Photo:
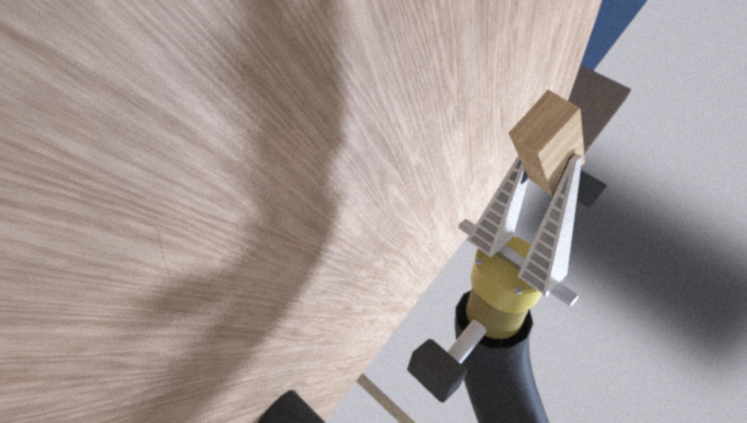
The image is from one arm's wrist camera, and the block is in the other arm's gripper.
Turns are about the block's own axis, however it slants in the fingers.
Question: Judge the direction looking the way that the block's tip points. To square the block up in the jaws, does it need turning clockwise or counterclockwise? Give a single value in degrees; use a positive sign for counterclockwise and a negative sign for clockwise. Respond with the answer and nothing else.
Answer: -7
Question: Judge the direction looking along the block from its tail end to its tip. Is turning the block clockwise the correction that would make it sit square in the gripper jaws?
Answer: yes
